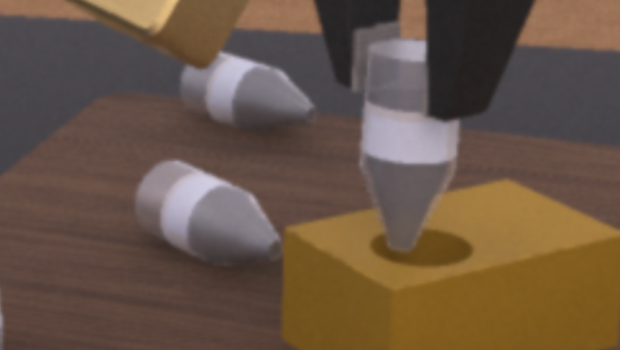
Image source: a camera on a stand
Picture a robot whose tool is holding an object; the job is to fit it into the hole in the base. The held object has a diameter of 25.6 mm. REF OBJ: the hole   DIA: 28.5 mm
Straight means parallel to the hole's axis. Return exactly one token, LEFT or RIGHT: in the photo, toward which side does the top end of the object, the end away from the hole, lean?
RIGHT

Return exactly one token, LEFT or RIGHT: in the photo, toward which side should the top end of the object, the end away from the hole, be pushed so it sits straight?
LEFT

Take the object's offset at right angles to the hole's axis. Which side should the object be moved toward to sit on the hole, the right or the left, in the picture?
right

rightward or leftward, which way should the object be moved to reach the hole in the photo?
rightward

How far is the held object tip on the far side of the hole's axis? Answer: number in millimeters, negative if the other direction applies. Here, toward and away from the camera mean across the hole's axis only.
-5.9

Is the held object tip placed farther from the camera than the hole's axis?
No

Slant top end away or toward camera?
toward

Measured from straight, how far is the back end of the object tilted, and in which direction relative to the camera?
4°, away from the camera

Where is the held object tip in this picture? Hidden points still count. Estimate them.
[400, 247]

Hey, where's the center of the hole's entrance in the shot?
[421, 247]

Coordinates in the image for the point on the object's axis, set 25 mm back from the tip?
[407, 161]

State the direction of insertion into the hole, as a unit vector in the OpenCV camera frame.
[0.02, 0.95, 0.32]

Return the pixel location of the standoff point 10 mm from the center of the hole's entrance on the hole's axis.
[422, 213]

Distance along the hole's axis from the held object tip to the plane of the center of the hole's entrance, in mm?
1.8 mm

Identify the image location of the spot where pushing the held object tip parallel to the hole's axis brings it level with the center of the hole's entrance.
[400, 253]

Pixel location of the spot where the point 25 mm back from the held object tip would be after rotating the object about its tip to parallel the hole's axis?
[404, 163]

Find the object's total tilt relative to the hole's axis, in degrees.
4
